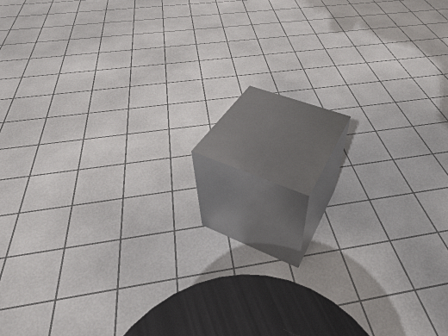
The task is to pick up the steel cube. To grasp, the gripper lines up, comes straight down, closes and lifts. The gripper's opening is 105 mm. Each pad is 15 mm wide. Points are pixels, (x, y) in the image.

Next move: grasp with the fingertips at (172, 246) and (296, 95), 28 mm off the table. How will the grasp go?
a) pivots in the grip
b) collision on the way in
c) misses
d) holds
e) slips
d
